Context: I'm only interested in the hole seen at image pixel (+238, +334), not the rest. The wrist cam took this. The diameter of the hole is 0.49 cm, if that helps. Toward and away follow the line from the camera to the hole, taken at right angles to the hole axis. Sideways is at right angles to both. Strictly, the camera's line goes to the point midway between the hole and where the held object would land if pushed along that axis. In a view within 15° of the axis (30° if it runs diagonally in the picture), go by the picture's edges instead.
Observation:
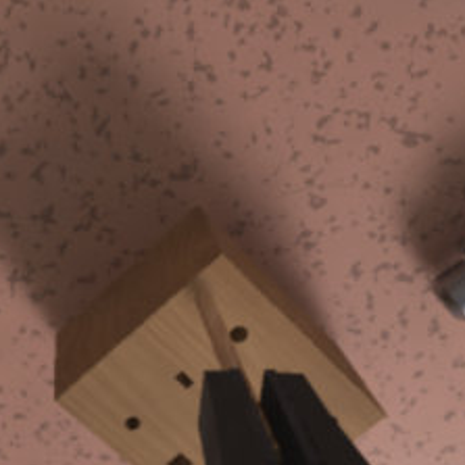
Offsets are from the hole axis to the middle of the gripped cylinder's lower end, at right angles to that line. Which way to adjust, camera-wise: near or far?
Far.
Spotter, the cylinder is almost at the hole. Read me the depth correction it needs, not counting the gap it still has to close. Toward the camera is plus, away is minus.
-12.9 mm
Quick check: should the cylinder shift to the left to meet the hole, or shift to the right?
It should shift to the right.
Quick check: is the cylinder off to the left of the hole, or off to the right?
It's off to the left.
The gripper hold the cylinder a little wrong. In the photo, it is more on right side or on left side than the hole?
Left side
